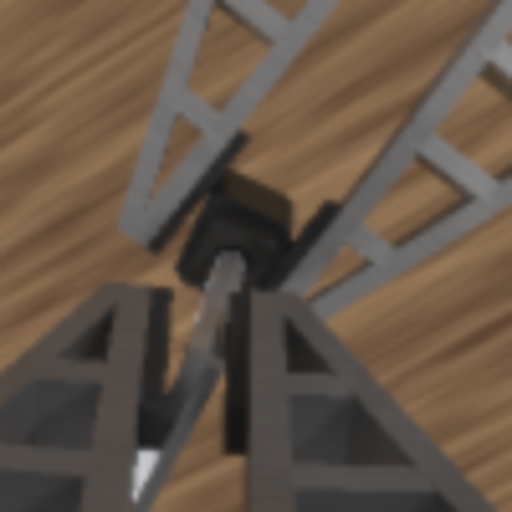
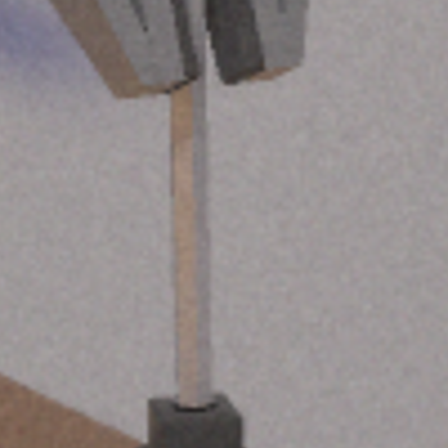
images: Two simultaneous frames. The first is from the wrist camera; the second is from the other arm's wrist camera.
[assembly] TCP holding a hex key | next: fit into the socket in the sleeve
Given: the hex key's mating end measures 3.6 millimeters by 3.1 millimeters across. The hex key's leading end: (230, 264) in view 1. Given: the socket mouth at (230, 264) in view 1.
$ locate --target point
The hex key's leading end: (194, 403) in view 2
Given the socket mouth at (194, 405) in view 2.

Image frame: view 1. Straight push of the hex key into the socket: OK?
Yes. It's lined up and straight, so guide it straight in.
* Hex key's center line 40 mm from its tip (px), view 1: (201, 367)
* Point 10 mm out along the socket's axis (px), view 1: (224, 285)
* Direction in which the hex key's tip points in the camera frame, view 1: [0.08, 0.02, 1.00]
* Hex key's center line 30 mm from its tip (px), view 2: (187, 83)
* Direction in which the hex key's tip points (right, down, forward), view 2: [0.02, 1.00, 0.09]
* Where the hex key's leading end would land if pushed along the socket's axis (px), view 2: (194, 405)
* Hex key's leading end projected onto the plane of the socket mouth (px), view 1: (230, 264)
